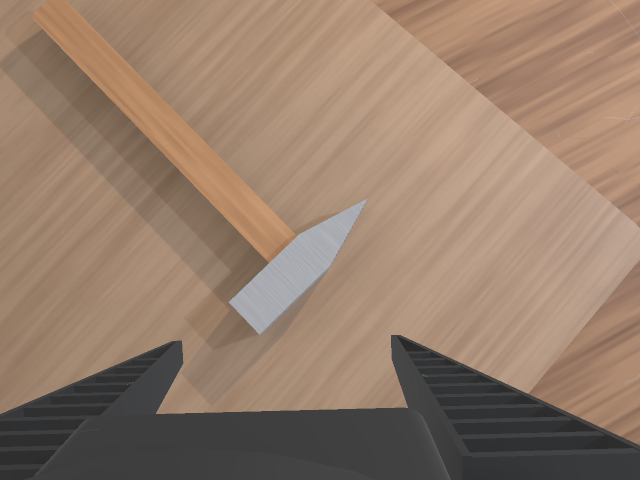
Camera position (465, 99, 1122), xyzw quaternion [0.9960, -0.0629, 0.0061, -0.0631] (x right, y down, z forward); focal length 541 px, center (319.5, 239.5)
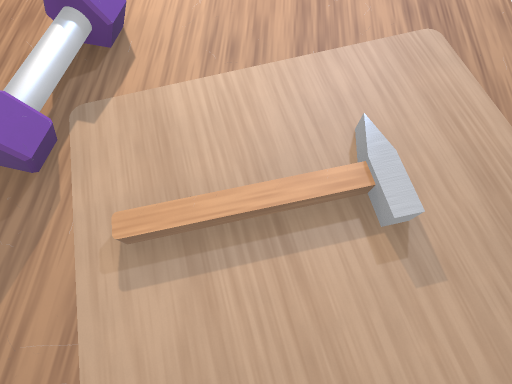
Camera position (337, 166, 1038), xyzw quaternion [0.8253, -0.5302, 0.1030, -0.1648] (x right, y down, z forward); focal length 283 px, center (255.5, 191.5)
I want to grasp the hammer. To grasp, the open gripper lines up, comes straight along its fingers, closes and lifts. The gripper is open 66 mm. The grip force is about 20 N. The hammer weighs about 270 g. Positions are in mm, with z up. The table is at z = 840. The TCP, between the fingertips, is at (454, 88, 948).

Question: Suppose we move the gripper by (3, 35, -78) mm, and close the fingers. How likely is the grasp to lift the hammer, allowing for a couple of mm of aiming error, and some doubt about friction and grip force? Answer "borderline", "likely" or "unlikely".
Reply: unlikely

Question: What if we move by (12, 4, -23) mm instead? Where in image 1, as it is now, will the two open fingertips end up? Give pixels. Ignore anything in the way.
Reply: (231, 329) and (414, 325)

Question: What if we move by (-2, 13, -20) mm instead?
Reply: (186, 312) and (372, 307)

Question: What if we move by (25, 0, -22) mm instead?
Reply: (268, 338) and (453, 333)

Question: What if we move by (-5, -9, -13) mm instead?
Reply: (179, 377) and (374, 372)
